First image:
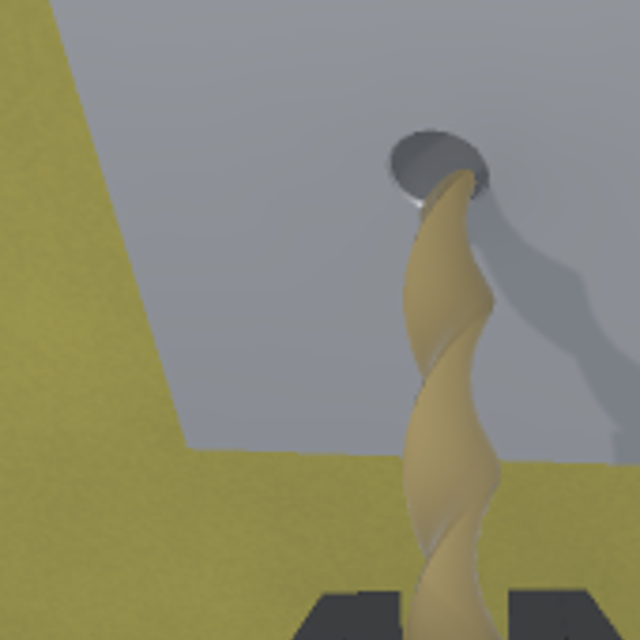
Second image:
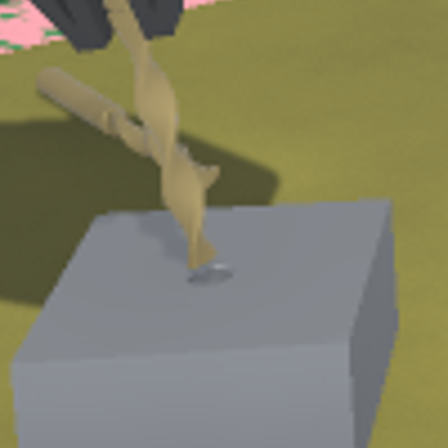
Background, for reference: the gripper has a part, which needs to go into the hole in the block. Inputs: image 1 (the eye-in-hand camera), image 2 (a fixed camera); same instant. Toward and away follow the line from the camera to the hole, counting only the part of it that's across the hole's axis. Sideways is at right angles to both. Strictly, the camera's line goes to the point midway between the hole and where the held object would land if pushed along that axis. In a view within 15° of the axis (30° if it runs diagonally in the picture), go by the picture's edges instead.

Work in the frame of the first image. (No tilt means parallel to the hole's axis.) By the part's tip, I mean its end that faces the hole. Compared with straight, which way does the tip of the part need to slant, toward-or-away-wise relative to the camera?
Toward the camera
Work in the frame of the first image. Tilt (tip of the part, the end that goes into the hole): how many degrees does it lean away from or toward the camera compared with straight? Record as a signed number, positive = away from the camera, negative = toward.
3°
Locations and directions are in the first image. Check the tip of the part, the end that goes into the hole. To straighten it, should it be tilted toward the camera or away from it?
Toward the camera
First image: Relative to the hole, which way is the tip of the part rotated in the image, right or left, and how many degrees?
Left, 11 degrees
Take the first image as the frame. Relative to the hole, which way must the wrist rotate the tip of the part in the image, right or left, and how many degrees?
Right, 11 degrees
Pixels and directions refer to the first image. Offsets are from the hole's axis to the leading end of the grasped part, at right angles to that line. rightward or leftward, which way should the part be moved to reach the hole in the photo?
leftward
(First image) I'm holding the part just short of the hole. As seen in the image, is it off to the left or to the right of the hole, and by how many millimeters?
To the right, 1 mm
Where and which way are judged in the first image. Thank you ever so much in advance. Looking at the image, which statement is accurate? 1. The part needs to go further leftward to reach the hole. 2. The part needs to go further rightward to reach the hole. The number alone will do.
1
